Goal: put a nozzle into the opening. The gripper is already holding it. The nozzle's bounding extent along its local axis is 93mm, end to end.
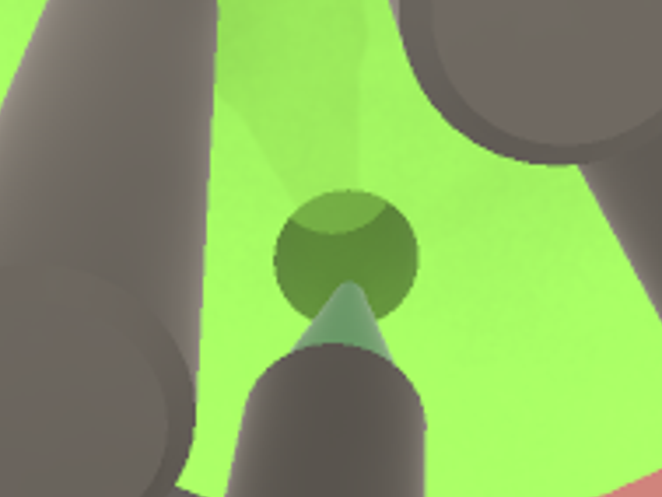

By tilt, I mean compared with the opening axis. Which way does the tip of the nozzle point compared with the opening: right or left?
Right

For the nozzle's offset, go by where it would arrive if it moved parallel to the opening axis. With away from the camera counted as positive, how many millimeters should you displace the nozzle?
-2 mm

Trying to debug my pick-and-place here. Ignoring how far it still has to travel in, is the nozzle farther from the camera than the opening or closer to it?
Farther

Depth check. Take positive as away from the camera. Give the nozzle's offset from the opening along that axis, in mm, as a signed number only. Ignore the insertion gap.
+2
